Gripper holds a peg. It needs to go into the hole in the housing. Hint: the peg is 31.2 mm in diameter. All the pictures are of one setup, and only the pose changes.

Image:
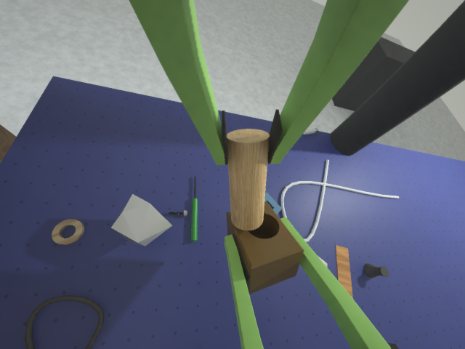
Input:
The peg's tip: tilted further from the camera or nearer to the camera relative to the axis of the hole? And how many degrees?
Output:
1° nearer

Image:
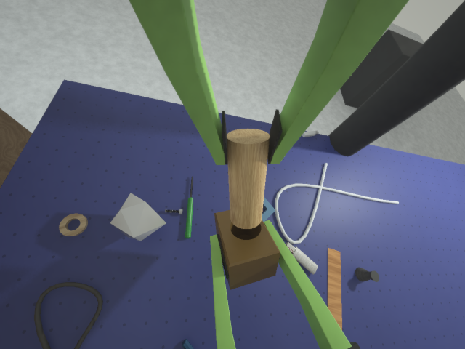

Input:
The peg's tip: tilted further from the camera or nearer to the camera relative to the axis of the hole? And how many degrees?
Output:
0°

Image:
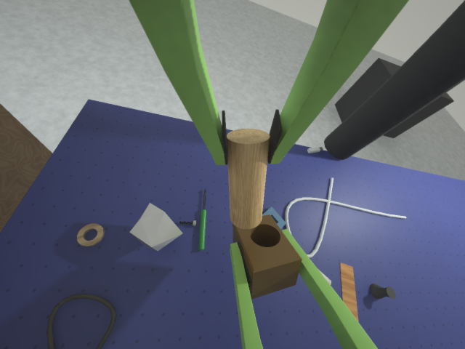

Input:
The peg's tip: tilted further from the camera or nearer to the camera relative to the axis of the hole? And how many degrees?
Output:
6° further

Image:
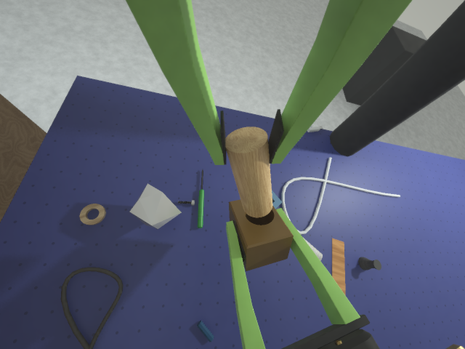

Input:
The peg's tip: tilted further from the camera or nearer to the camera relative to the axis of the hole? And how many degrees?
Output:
14° further

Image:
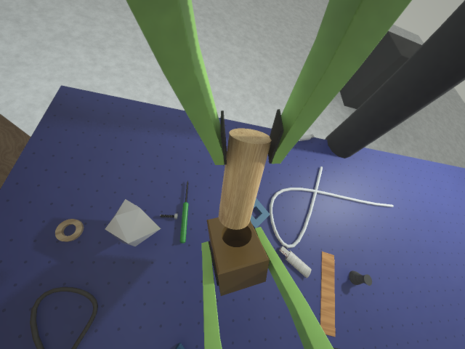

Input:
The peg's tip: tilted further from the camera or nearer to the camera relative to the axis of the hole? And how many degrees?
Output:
1° nearer
